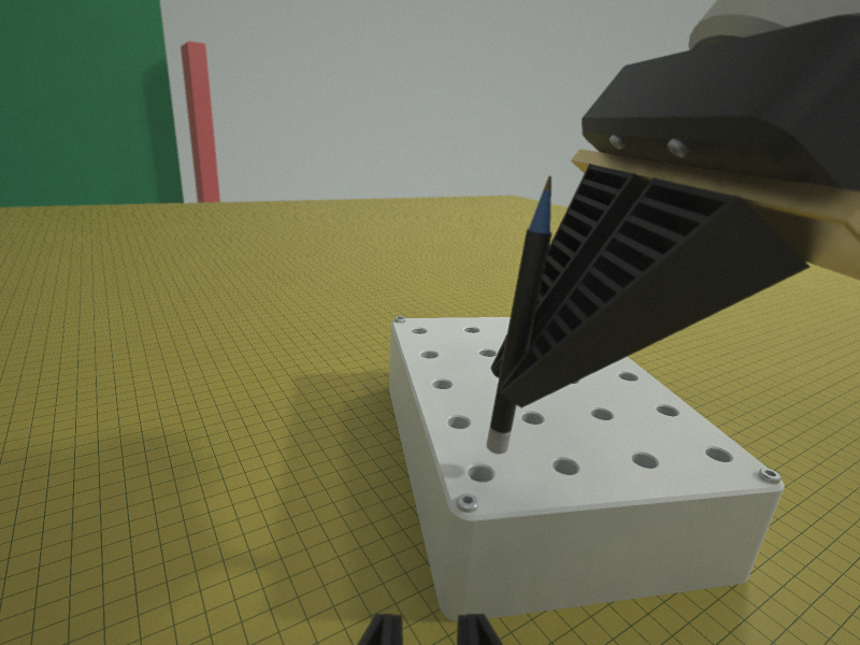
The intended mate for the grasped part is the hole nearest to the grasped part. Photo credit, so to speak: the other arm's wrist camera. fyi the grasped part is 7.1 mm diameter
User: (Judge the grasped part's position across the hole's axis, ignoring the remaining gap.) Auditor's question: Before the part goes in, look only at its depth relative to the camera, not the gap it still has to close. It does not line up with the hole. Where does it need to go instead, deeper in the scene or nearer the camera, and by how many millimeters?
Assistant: Nearer the camera, 1.0 mm
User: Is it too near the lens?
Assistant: No
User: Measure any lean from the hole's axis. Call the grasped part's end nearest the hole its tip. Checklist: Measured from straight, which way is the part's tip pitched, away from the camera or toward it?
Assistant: The tip is pitched 2° toward the camera.
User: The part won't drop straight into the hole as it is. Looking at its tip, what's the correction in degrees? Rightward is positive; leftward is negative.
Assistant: +3°
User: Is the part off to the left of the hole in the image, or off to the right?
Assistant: It's off to the right.
